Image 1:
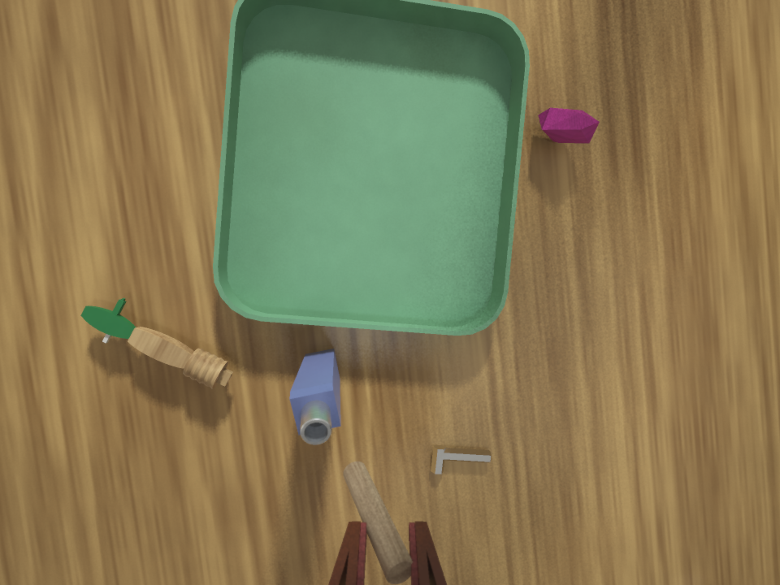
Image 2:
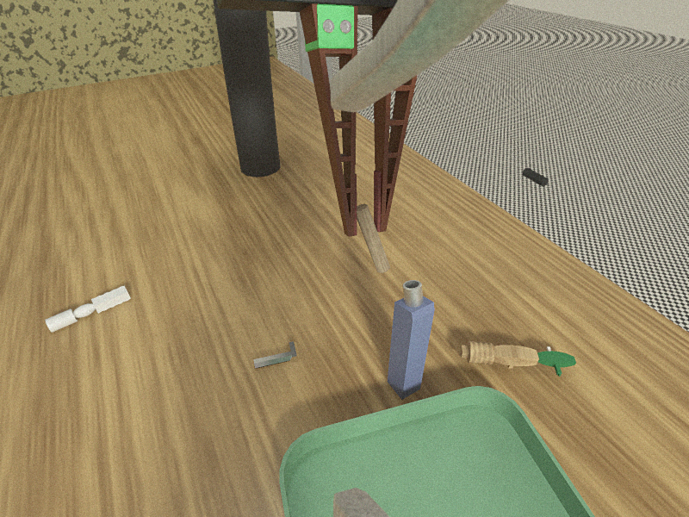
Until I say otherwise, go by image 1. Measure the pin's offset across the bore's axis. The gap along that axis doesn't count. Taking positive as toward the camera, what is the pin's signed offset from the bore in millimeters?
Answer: -9.9 mm
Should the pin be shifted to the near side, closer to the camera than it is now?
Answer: Yes
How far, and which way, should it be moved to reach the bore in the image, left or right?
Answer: 12.4 mm left
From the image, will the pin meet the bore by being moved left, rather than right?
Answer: Yes
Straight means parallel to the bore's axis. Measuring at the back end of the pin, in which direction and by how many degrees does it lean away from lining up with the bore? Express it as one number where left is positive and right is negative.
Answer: -12°
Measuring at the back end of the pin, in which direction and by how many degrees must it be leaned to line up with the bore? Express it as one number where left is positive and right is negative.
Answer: +12°
